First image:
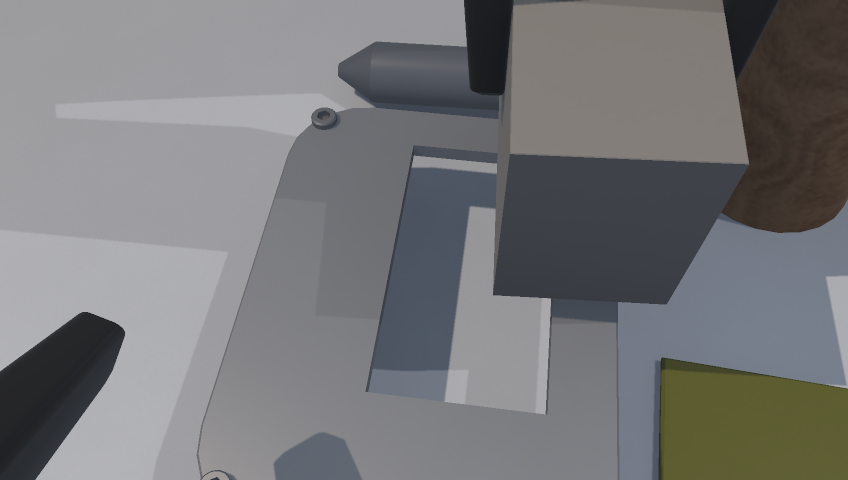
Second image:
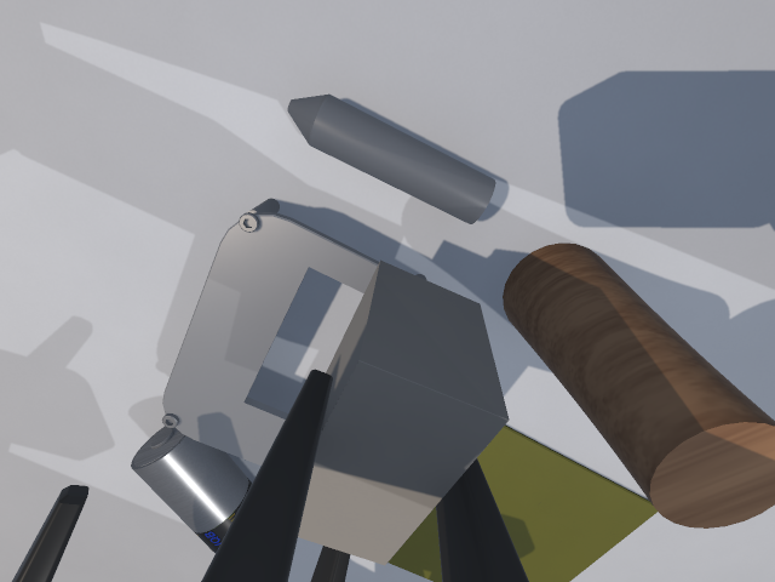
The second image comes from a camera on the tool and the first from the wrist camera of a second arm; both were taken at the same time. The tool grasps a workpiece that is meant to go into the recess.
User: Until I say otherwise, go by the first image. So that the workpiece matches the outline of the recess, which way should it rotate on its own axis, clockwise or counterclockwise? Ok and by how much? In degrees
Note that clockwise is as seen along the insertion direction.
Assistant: Clockwise, 4 degrees
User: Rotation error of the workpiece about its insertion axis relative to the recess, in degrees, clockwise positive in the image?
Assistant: -4
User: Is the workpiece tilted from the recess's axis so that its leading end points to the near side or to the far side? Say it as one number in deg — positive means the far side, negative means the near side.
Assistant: +6
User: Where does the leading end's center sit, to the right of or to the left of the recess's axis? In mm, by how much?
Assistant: Right, 15.4 mm
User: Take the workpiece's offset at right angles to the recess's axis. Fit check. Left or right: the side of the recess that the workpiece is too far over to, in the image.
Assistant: Right
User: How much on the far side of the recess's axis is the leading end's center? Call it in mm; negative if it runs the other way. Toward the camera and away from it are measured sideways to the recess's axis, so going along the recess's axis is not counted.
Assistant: +18.0
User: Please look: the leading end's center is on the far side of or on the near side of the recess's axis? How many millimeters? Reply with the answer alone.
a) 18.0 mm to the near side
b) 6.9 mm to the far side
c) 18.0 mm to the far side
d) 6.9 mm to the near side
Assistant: c
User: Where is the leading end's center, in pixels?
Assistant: (575, 166)
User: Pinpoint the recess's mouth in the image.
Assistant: (472, 263)
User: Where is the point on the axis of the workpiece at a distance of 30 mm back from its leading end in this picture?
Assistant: (604, 50)
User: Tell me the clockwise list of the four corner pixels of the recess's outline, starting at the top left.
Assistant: (413, 145), (559, 159), (547, 414), (365, 391)
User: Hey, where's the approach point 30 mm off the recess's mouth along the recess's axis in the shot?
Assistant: (481, 151)
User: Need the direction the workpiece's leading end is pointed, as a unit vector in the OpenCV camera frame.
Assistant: [0.03, 0.49, 0.87]
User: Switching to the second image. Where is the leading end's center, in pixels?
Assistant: (388, 356)
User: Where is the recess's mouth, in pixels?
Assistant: (317, 359)
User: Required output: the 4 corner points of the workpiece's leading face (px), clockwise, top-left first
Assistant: (380, 259), (480, 303), (394, 432), (312, 400)
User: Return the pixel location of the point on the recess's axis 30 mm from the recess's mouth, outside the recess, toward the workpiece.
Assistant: (295, 426)
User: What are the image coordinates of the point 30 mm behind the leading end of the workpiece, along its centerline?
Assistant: (378, 441)
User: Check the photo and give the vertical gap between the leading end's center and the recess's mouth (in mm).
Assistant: 9.5 mm
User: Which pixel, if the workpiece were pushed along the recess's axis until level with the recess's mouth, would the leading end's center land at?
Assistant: (389, 339)
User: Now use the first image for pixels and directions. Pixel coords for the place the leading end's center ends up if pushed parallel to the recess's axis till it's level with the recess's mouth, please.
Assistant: (567, 199)
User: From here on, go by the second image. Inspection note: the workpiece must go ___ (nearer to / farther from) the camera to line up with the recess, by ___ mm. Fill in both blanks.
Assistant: Farther from, 11.4 mm
